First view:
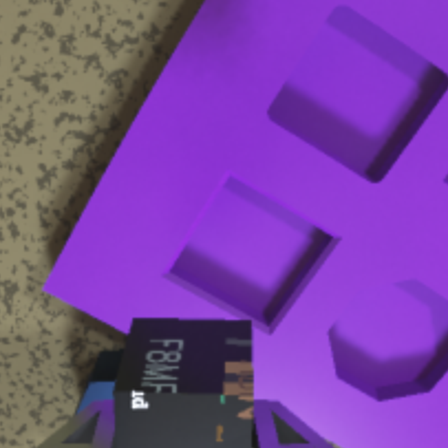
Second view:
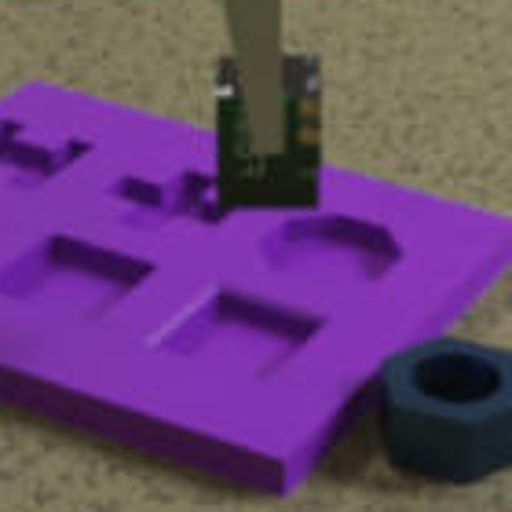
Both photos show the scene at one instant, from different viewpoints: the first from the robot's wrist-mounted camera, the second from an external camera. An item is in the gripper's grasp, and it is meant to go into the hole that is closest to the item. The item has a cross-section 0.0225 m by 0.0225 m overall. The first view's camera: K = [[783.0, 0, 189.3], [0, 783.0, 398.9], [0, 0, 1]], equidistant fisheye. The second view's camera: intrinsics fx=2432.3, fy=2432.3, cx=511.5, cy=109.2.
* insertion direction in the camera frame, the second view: [-0.07, 0.89, 0.45]
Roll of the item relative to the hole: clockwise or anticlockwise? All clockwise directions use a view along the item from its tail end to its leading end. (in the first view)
anticlockwise
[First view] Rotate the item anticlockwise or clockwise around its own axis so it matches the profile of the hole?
clockwise
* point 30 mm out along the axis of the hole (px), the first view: (250, 312)
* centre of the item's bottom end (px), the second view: (268, 185)
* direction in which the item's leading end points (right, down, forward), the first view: [0.06, -0.53, 0.85]
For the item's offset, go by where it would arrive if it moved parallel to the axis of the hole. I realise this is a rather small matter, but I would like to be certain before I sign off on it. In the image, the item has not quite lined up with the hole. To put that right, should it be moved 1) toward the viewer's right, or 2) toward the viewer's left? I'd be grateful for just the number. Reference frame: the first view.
1
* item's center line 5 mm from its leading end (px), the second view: (268, 165)
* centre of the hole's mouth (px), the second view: (239, 330)
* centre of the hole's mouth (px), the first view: (250, 256)
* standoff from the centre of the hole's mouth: 45.0 mm
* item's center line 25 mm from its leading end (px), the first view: (184, 444)
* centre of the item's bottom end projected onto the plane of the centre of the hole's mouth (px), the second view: (262, 356)
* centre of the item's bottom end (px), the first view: (192, 370)
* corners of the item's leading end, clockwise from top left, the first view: (132, 317), (251, 320), (247, 419), (137, 416)
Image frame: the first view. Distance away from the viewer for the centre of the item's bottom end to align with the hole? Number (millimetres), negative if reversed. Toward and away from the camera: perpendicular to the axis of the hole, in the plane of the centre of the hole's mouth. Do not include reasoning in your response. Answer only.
-5.7
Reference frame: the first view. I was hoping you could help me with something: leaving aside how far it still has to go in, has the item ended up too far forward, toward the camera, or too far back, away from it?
back
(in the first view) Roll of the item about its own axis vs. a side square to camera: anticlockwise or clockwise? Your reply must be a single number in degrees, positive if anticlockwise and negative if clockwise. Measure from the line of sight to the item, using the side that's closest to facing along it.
5.4
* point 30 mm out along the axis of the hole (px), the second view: (242, 219)
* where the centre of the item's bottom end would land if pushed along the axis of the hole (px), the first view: (203, 274)
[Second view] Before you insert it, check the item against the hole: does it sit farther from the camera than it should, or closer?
Closer
